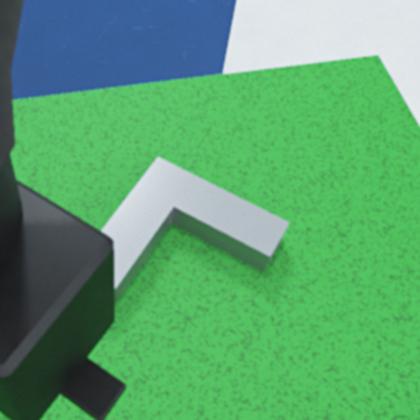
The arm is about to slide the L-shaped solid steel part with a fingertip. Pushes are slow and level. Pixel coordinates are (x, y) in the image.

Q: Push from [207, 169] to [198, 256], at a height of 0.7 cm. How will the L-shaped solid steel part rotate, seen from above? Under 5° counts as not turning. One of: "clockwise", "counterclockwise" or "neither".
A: clockwise
